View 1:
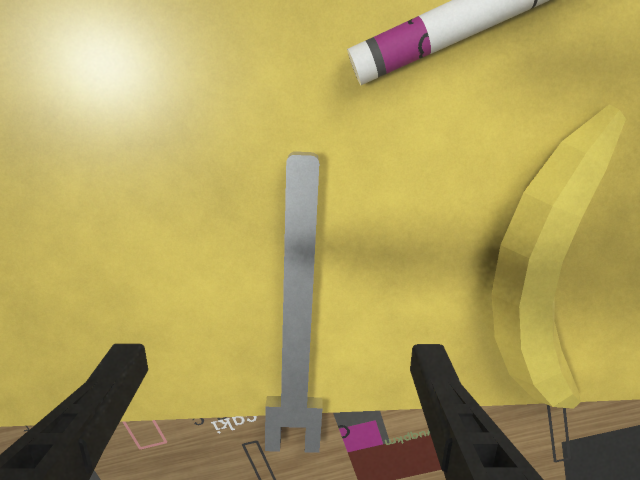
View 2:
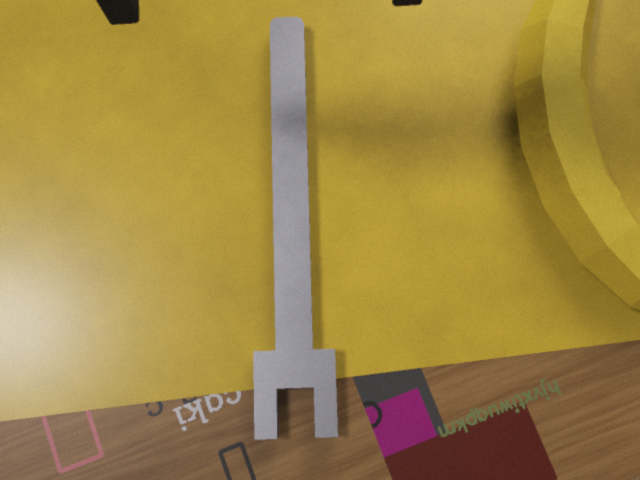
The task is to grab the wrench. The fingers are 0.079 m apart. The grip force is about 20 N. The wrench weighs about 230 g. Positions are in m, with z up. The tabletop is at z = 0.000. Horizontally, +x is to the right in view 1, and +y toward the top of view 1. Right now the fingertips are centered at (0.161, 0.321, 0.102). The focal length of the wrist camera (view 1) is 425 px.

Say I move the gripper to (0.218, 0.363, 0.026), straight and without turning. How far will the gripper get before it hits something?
All the way

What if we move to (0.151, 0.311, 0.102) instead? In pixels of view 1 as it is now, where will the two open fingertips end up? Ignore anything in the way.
(118, 384) and (375, 384)

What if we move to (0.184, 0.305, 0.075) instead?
(243, 345) and (455, 346)

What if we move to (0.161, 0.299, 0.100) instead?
(158, 411) and (404, 411)

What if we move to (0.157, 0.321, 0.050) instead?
(184, 278) and (375, 279)
